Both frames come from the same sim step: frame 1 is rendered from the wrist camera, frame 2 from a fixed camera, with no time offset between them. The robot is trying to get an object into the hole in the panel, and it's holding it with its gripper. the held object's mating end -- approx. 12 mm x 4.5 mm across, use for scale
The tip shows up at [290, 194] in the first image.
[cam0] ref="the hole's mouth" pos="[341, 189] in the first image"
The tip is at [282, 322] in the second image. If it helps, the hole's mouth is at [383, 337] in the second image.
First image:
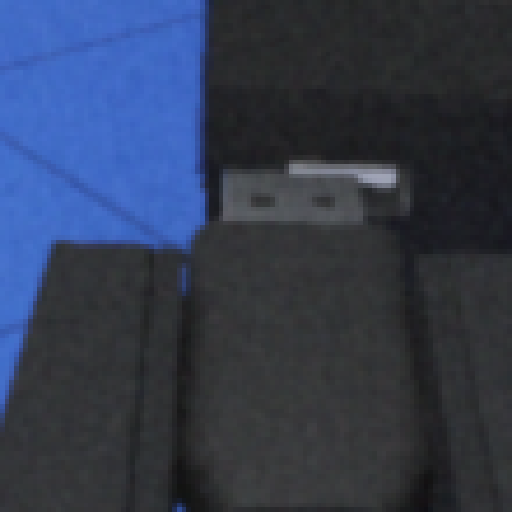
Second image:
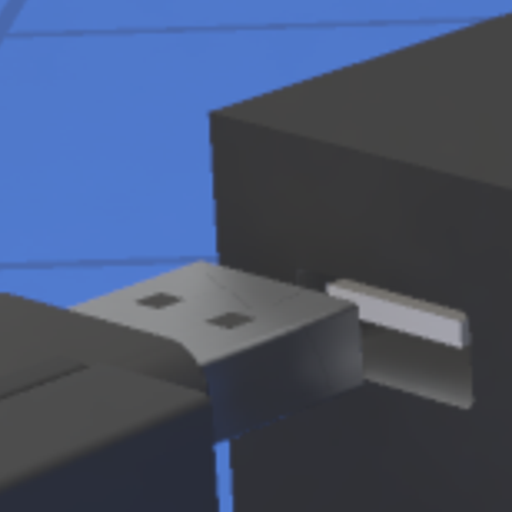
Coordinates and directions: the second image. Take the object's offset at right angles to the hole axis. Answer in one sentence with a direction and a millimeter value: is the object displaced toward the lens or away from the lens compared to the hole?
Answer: It is displaced 4.0 mm away from the lens.

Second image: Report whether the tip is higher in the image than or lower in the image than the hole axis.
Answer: higher
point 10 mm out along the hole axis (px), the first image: [347, 243]
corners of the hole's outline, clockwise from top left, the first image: [273, 161], [413, 166], [408, 216], [270, 211]
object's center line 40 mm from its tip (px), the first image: [304, 463]
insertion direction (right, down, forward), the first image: [-0.03, -0.42, 0.91]
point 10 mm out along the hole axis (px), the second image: [234, 394]
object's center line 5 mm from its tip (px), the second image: [208, 350]
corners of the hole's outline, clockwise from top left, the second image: [295, 265], [468, 313], [473, 411], [300, 359]
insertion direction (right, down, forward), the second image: [0.65, -0.16, 0.74]
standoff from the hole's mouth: 2.4 mm
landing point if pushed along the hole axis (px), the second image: [318, 308]
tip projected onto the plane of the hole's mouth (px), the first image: [289, 181]

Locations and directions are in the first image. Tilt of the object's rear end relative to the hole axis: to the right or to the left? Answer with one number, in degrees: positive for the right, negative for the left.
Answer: 0

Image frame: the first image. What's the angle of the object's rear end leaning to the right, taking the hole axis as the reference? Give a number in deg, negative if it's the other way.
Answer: 0
